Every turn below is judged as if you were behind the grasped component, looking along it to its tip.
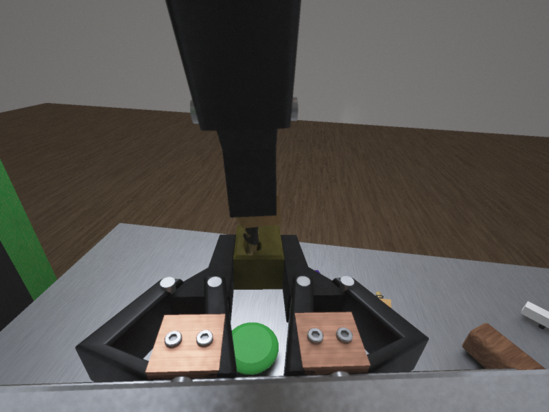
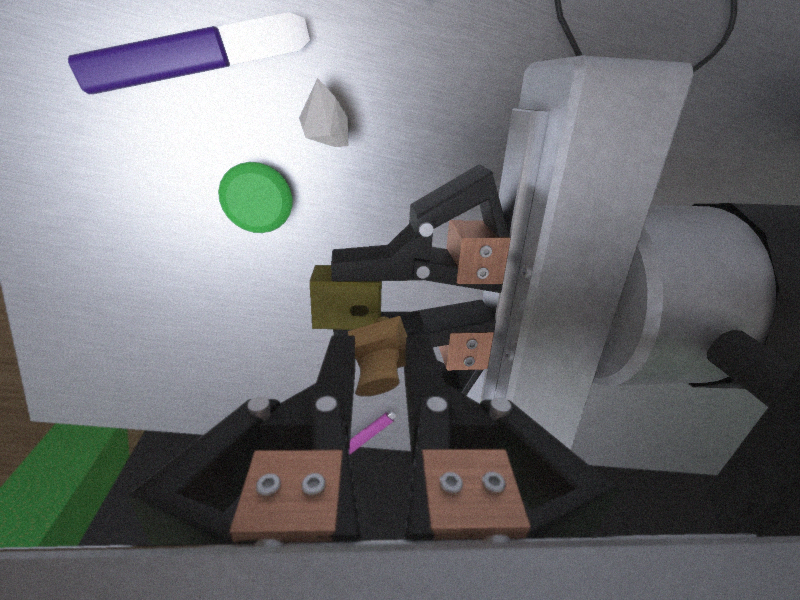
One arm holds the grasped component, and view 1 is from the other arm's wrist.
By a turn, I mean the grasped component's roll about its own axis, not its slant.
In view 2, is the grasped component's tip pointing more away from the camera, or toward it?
Away
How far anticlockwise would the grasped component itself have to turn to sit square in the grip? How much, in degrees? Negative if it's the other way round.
-21
